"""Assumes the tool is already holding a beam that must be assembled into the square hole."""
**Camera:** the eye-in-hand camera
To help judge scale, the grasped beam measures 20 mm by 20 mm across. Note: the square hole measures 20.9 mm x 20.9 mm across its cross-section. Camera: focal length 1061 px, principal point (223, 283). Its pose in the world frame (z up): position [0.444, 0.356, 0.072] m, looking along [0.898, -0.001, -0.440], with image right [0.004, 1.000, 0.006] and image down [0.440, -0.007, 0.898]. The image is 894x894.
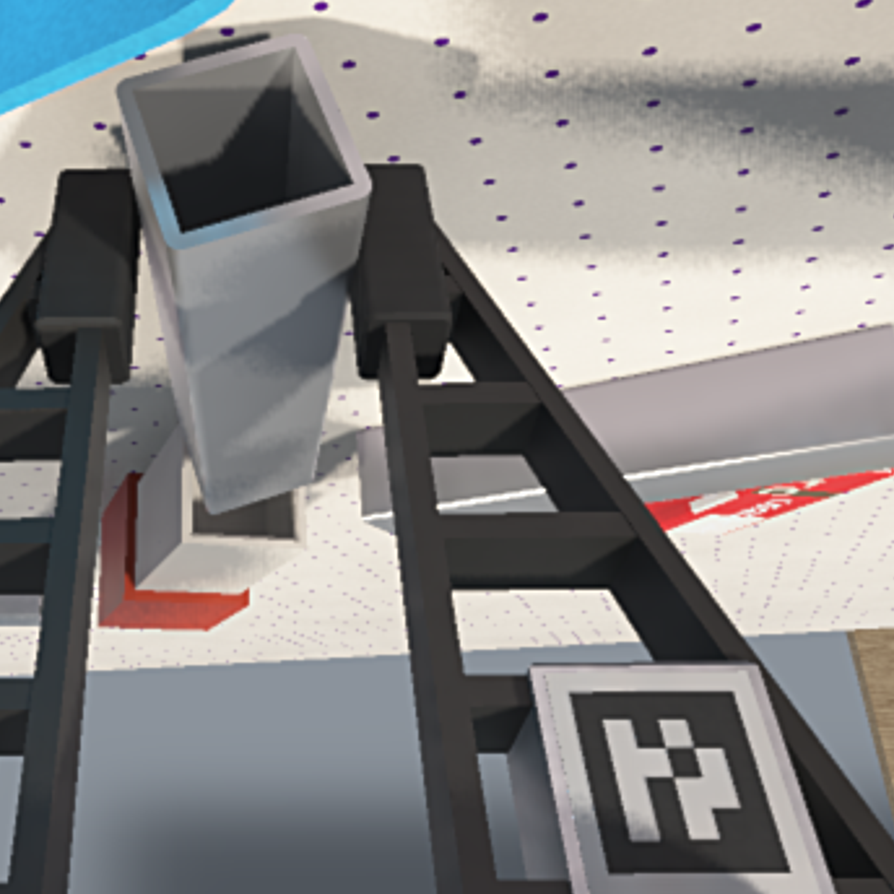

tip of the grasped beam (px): (245, 447)
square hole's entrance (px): (244, 482)
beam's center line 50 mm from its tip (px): (243, 340)
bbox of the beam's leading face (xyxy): [176, 381, 315, 516]
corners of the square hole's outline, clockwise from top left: (193, 427), (292, 435), (296, 537), (192, 532)
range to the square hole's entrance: 21.4 cm
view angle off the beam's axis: 16.9°
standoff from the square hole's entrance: 20 mm
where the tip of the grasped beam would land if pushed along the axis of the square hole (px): (217, 477)
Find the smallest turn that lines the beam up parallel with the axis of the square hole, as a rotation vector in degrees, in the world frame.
[0, 0, -16]
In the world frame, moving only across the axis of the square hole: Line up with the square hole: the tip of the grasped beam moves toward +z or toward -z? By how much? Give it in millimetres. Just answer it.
+z, 1 mm
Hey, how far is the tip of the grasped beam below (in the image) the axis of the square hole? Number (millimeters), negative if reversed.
-1
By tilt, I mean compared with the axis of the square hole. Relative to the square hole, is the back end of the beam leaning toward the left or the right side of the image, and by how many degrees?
Toward the left side, 15.7 degrees
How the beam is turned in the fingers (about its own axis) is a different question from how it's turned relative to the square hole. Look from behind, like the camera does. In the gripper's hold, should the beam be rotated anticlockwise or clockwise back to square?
It should be rotated clockwise by 17.2 degrees.
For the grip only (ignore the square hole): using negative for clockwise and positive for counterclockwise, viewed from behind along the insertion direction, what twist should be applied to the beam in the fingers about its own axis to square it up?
-17.2°
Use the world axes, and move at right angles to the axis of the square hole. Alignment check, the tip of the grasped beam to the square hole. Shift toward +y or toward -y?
+y
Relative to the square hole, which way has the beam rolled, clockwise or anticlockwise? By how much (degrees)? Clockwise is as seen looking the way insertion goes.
anticlockwise, 17.2°
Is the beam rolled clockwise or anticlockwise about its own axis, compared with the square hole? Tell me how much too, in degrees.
anticlockwise, 17.2°
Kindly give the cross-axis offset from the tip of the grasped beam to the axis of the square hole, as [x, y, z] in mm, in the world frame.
[1.4, 5.2, 0.6]
